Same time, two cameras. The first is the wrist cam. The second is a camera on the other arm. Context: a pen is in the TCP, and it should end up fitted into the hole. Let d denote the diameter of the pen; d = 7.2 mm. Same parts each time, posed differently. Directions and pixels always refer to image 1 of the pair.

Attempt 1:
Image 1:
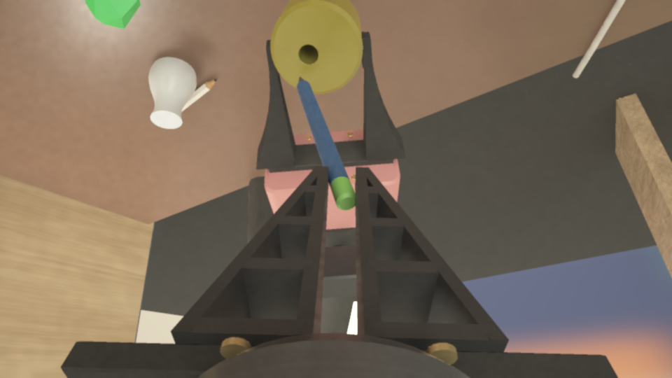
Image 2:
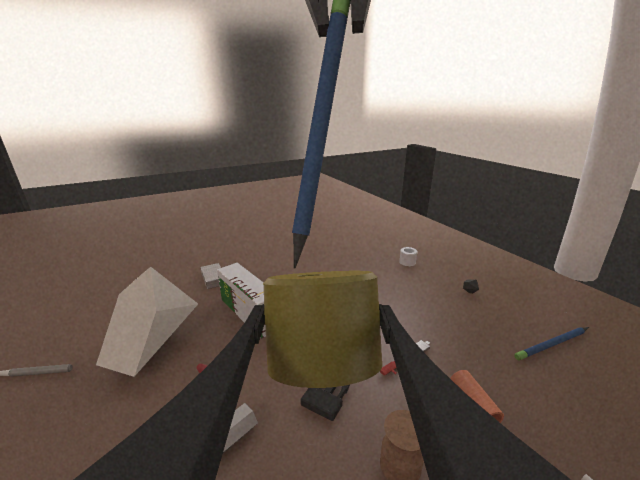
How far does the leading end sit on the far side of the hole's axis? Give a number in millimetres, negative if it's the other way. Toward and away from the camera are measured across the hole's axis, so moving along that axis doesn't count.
12.1

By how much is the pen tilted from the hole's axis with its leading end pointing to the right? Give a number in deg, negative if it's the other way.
-13

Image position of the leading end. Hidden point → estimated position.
[299, 77]

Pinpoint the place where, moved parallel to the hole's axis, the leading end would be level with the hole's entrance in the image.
[300, 75]

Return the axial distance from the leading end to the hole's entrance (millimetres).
3.7 mm

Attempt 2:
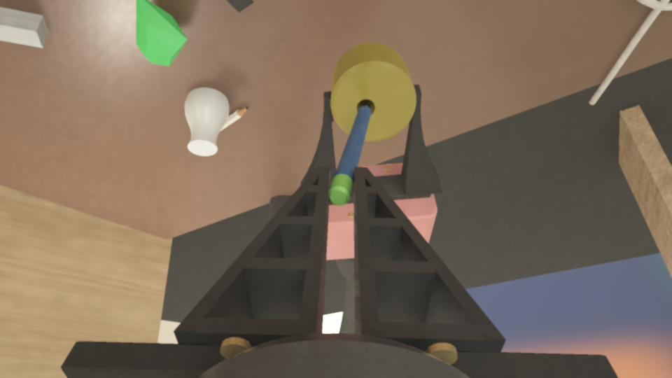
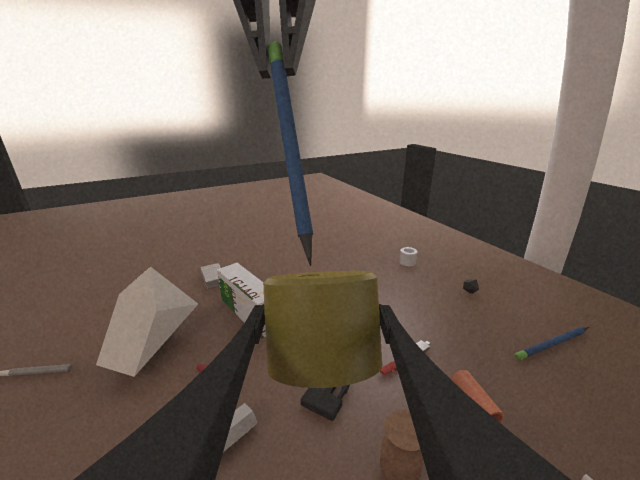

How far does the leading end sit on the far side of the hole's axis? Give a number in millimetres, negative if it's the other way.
-3.1

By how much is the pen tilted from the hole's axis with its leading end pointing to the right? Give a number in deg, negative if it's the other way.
6

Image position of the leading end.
[366, 105]

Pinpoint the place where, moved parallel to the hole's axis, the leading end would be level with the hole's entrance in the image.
[366, 103]

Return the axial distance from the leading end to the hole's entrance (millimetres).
4.0 mm

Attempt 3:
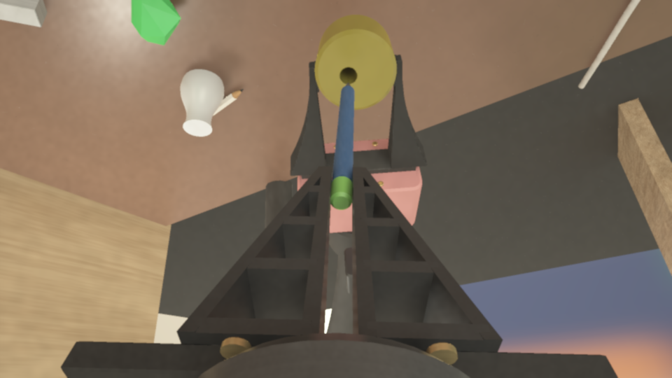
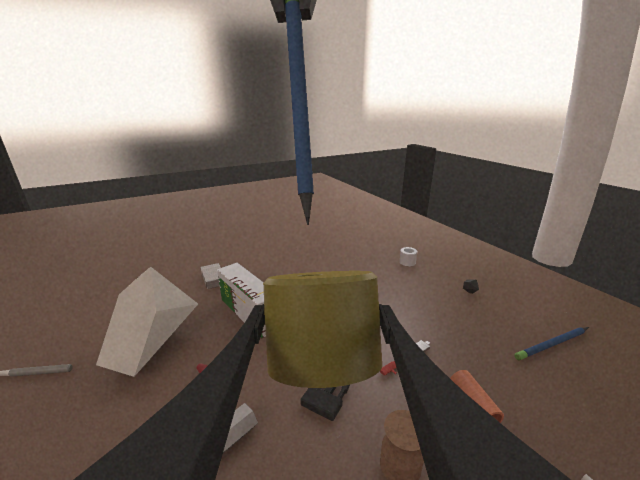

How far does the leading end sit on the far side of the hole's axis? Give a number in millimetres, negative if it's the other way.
-3.9

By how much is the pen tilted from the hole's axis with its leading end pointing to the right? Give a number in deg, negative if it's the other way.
1

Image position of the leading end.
[348, 83]

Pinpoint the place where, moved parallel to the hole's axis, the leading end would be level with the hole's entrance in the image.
[348, 69]

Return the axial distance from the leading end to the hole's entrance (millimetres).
22.4 mm

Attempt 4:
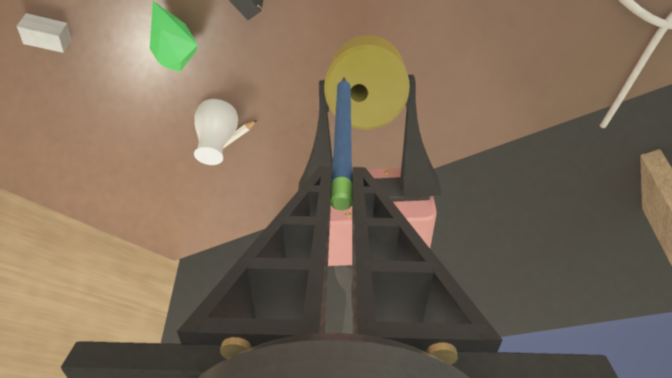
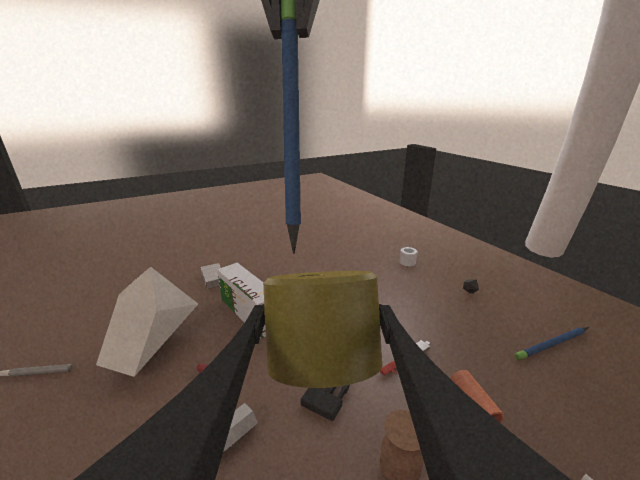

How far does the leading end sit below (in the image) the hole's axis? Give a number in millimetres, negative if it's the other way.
-11.1

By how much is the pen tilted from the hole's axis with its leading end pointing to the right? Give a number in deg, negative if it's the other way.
-3

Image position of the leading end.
[344, 77]

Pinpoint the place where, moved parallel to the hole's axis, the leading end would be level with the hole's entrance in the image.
[345, 73]

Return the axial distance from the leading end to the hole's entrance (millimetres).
9.8 mm
